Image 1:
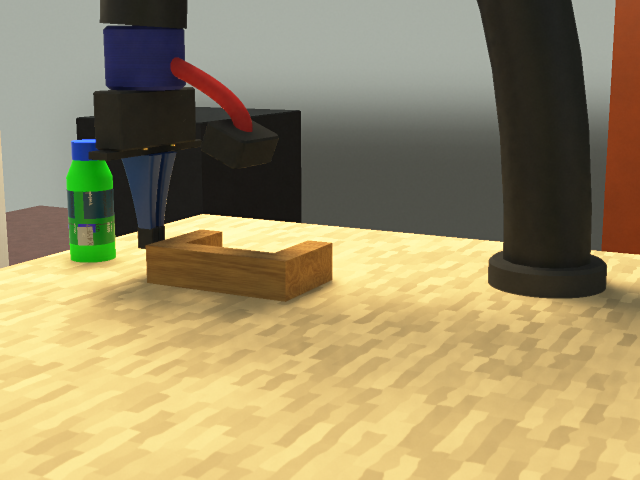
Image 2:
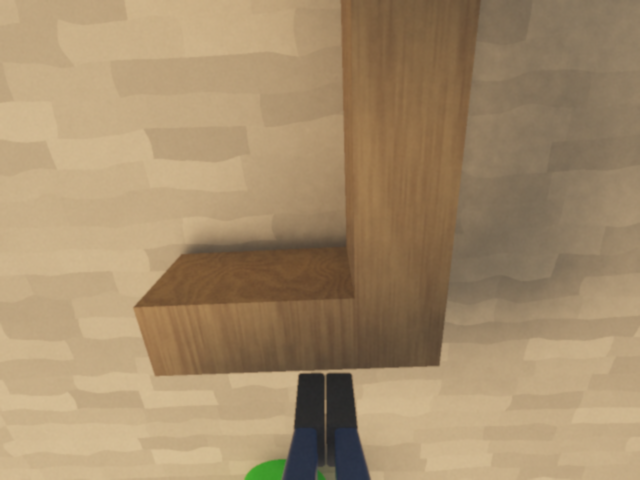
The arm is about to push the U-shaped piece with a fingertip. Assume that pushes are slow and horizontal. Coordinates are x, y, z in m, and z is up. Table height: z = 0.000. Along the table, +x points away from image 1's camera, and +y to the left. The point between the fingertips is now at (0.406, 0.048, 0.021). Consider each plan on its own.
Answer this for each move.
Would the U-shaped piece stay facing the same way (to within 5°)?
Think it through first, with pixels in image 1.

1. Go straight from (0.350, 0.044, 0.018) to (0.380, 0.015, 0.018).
Center of mass: (233, 265)
Path: (144, 266) to (187, 258)
Looking along the push, its line passes 0.036 m left of the center of mass.
Pushing on the left turns it clockwise.
Answer: No.

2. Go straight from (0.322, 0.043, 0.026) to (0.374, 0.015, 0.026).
Center of mass: (233, 265)
Path: (139, 264) to (186, 250)
Looking along the push, its line passes 0.037 m left of the center of mass.
Pushing on the left turns it clockwise.
Answer: No.

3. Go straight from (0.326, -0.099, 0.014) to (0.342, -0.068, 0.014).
Center of mass: (233, 265)
Path: (332, 278) to (291, 273)
The line of the push goes through the center of mass.
That leaves almost no lever to turn it.
Answer: Yes.
